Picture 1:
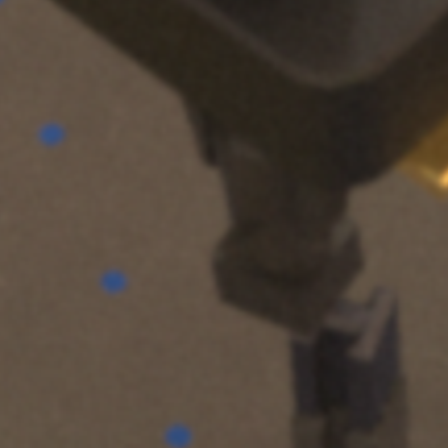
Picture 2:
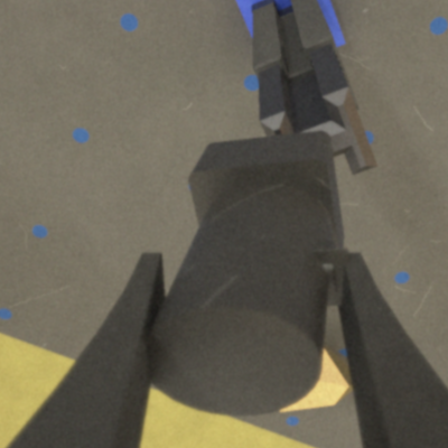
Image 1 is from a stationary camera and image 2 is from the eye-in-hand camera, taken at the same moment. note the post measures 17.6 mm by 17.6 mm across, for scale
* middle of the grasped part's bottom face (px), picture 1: (292, 282)
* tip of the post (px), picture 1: (343, 309)
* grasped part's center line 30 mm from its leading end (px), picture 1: (272, 180)
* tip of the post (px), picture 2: (320, 148)
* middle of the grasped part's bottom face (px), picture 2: (275, 193)
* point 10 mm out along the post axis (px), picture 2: (326, 172)
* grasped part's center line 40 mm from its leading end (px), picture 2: (236, 336)
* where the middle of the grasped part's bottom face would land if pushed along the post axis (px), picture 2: (274, 174)
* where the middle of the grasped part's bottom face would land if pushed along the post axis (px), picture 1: (293, 303)
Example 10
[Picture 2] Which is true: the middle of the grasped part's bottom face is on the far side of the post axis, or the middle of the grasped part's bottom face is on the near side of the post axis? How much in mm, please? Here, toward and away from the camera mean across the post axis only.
far side, 4 mm
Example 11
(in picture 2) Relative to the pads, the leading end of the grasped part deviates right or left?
right
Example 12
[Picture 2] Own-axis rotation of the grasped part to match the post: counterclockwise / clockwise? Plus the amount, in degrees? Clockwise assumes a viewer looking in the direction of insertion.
counterclockwise, 12.2°
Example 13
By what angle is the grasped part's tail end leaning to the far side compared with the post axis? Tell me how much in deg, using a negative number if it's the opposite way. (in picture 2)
-4.0
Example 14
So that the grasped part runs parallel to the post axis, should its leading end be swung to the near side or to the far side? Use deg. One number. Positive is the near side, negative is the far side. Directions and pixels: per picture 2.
4.0
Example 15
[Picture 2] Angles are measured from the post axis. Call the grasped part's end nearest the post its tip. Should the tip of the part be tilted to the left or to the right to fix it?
The tip should be tilted to the left.
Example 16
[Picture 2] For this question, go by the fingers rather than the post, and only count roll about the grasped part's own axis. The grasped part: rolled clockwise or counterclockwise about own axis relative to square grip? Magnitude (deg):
counterclockwise, 10.3°
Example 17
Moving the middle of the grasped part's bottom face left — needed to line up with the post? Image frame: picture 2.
no
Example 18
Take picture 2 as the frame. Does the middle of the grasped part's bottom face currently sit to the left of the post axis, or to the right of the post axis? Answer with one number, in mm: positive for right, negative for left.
-9
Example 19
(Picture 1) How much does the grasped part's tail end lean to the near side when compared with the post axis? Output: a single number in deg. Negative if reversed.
-8.2
